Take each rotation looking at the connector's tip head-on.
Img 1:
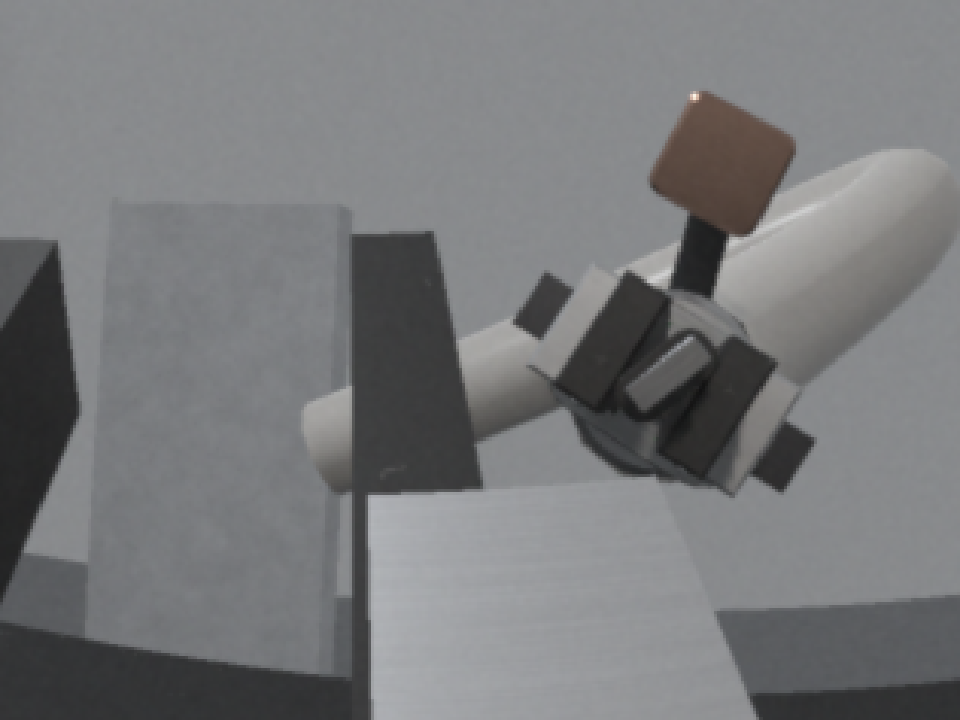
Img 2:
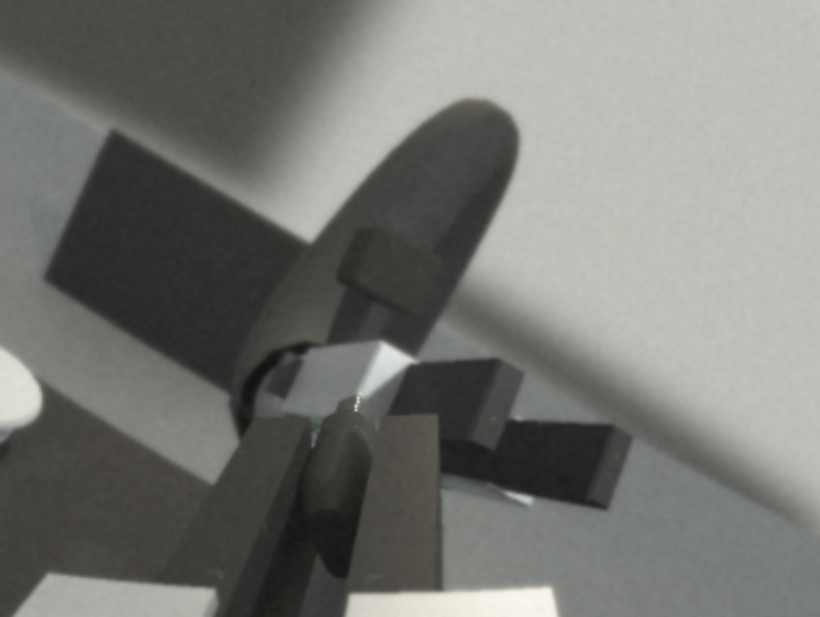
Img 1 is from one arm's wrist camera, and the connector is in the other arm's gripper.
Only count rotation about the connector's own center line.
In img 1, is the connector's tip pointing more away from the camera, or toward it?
Toward
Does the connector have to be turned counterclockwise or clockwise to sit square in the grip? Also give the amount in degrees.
19.4 deg counterclockwise
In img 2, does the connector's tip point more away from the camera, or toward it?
Away
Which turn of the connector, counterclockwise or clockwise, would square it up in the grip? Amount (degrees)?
19.4 deg counterclockwise
